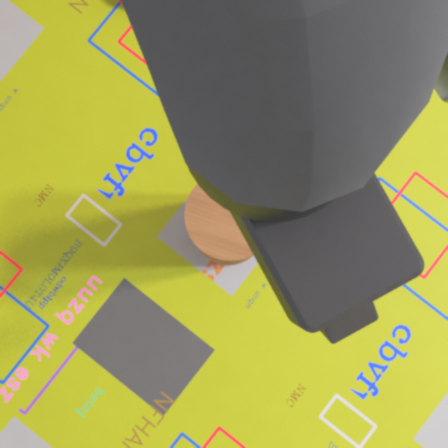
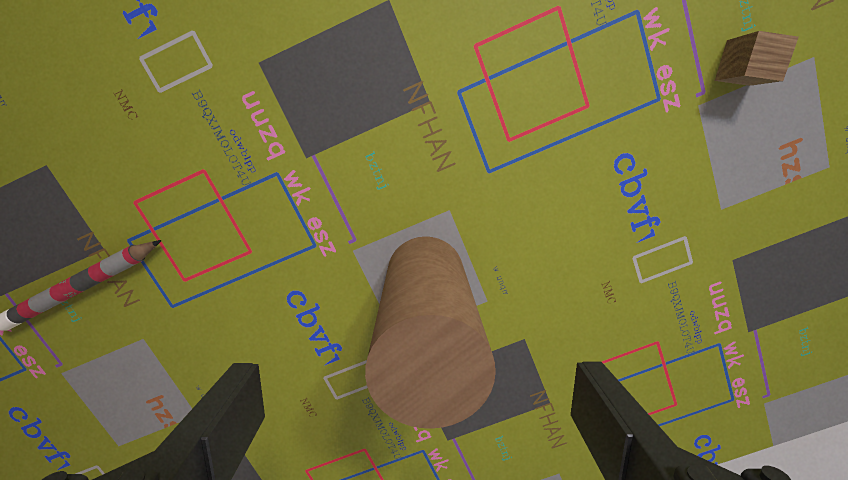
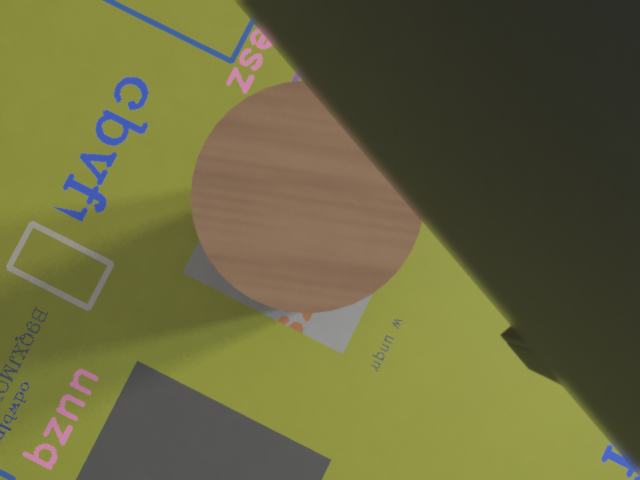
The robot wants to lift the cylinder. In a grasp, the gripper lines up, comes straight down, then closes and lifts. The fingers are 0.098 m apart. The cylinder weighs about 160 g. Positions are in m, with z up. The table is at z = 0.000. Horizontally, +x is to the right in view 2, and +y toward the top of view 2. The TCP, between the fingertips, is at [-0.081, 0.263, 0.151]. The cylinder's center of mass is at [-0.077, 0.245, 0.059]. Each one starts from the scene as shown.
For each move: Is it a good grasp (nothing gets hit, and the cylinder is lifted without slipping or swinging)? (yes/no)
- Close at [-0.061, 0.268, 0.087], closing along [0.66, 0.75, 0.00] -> no
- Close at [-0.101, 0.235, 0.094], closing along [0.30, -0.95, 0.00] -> no
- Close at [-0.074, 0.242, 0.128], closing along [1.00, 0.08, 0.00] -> no
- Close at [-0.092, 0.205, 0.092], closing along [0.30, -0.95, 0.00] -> no
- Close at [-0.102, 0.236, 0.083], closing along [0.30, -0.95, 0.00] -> no
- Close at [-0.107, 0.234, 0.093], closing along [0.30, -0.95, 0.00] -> no
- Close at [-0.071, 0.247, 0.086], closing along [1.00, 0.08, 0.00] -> yes
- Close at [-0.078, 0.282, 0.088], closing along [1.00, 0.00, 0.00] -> no
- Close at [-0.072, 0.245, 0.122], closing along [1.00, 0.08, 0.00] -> no
